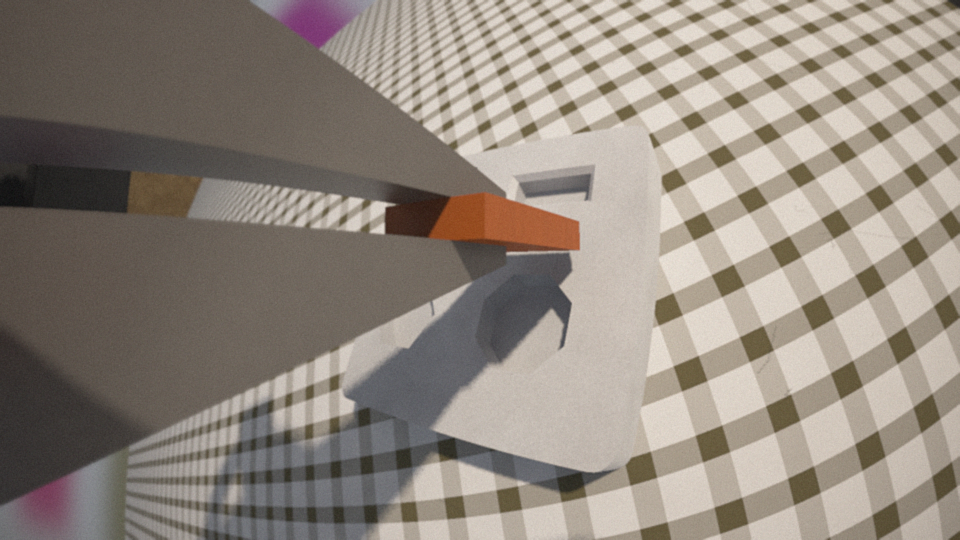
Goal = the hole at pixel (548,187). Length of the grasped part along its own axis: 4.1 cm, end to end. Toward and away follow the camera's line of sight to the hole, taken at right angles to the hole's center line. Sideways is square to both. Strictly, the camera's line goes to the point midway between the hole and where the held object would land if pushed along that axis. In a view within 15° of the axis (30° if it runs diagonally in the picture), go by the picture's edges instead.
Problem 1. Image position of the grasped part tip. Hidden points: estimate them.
x=538, y=237
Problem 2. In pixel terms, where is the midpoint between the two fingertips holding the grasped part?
x=485, y=230
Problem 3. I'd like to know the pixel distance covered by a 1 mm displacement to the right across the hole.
3.3
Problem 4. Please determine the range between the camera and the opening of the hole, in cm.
11.8 cm
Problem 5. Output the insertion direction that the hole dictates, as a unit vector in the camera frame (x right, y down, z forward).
[0.54, 0.41, 0.73]
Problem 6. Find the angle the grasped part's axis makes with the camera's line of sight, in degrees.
26°
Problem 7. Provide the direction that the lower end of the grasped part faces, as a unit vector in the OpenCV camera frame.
[0.57, 0.00, 0.82]
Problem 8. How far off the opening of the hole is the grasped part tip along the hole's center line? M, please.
0.0079 m
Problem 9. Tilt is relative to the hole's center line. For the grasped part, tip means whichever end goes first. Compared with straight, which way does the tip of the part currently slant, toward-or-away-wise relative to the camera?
Away from the camera
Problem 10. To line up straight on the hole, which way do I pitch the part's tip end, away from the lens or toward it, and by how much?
Toward the lens, 20°
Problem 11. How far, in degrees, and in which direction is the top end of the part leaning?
15° to the left
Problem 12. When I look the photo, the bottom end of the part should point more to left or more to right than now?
left
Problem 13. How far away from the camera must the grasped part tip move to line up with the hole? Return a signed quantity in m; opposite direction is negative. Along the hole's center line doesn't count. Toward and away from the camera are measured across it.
0.0192
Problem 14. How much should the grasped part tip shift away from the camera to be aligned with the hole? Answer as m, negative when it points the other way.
0.0192
